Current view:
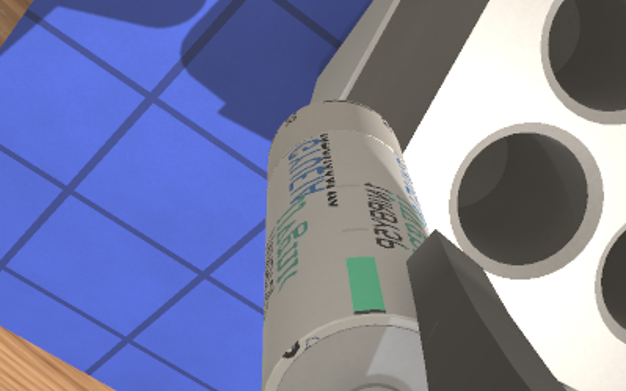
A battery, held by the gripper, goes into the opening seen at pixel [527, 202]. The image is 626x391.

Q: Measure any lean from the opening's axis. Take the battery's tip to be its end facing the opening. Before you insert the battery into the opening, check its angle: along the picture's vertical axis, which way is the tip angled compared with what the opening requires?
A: Up

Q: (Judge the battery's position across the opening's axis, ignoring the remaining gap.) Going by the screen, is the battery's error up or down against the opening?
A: The error is up on the screen.

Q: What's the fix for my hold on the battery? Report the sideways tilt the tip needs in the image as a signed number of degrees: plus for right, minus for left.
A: -5°

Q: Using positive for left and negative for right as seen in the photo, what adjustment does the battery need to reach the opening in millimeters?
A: -33 mm

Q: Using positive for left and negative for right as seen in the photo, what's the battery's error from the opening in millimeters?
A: +33 mm

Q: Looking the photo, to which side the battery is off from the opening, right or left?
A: Left
